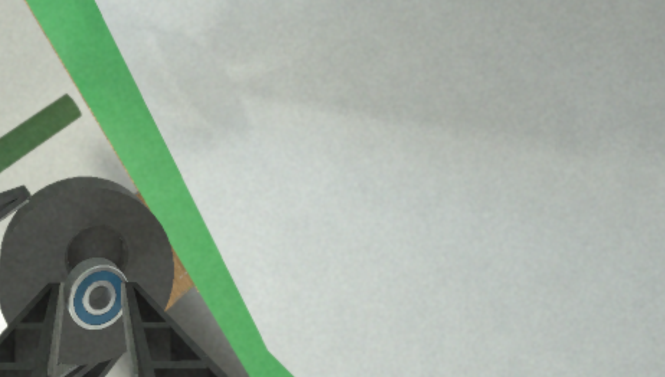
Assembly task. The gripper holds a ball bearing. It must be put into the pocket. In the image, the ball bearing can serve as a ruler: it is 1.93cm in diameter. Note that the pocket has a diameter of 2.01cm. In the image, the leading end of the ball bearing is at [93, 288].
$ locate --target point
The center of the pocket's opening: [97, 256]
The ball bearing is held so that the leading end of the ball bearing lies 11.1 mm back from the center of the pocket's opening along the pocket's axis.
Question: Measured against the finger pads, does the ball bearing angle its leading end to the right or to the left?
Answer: Left

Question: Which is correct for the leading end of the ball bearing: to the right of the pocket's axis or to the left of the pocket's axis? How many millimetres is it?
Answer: Left, 4.4 mm

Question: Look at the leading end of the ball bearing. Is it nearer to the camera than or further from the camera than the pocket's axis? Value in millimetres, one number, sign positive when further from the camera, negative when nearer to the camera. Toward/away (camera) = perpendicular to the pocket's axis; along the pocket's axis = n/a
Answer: 3.8

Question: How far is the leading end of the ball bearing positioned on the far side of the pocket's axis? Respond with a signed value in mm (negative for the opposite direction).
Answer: 3.8

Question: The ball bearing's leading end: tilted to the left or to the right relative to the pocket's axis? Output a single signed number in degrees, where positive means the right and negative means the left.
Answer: -9

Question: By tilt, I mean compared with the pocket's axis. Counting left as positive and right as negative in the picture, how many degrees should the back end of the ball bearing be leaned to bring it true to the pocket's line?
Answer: 9°

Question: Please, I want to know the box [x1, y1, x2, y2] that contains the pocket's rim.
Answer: [67, 227, 125, 285]

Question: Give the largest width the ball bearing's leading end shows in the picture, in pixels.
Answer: 65 px

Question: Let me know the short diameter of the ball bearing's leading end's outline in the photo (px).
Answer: 55 px

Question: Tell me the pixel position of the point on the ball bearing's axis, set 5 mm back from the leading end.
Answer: [98, 296]

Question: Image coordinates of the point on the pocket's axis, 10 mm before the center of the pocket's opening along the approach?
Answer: [102, 269]

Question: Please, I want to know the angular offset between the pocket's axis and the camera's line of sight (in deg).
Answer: 25°

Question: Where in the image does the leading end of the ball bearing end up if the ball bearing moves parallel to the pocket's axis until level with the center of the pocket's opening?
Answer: [88, 271]

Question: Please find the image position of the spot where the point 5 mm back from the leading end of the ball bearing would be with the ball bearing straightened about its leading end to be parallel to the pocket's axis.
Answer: [96, 296]
